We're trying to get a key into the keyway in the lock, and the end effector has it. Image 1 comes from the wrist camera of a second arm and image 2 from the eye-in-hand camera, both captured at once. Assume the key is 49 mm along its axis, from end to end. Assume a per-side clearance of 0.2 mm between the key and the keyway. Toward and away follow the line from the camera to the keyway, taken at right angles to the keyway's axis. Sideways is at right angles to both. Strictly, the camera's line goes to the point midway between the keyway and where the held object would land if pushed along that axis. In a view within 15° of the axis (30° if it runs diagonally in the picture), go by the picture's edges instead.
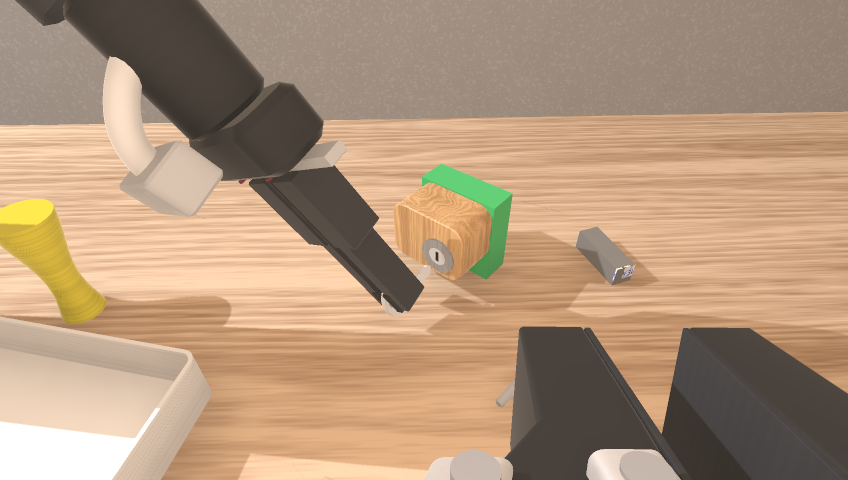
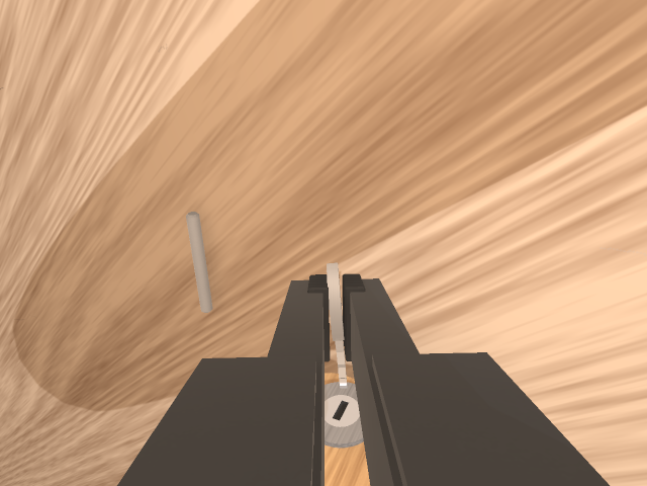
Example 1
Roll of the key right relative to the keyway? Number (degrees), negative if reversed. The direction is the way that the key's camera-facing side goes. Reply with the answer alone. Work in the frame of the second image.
26

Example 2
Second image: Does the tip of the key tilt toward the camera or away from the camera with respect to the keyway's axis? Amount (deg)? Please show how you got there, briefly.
If it were straight, the key would be seen about 44° from end-on
It's seen about 45° from end-on
Its tail end leans 45 - 44 = 1° away from the camera, so its tip points toward the camera
=> toward, 1°

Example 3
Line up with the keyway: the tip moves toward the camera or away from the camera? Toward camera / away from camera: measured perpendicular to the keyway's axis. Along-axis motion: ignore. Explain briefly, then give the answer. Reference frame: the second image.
The second image: tip at (343, 385), keyway at (340, 410)
The first image: tip at (429, 266), keyway at (436, 256)
Let g be the gap along the axis, d the offset away from the second image's camera, and s the offset to the right in the second image
s ≈ 1.3 mm
In the second image it looks 8.3 mm out along the axis: 0.66 g + 0.75 d = 8.3
In the first image it looks 2.0 mm across the axis (down is positive): 0.85 d - 0.52 s = 2.0
Solving: g = 9.0 mm, d = 3.1 mm
=> toward

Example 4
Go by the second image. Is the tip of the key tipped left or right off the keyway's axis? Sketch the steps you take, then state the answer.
Tip at (343, 385)
30 mm back along its center line: (337, 318)
If it were straight, that would be at (341, 319)
The difference has a component of 4.1 px left
At about 3.01 px/mm, that's 4.1 / 3.01 = 1.4 mm
Its tail end leans asin(1.4 / 30) = 3° that way, so its tip points right
=> right

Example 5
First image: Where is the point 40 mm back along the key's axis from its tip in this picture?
(393, 300)

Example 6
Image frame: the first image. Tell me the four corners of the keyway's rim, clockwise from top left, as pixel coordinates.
(435, 251), (438, 252), (438, 261), (435, 260)

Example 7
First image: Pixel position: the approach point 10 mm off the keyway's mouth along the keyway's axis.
(428, 263)

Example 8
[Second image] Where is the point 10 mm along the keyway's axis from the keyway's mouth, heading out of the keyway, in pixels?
(339, 390)

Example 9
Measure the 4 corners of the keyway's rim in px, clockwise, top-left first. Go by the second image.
(341, 400), (349, 402), (339, 420), (332, 418)

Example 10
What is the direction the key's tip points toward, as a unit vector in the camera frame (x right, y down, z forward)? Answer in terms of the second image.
[0.09, 0.89, 0.44]

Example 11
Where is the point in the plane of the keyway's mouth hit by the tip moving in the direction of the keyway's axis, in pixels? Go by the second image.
(344, 403)

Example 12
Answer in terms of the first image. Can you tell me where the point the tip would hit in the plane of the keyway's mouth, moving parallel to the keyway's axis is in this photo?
(437, 260)
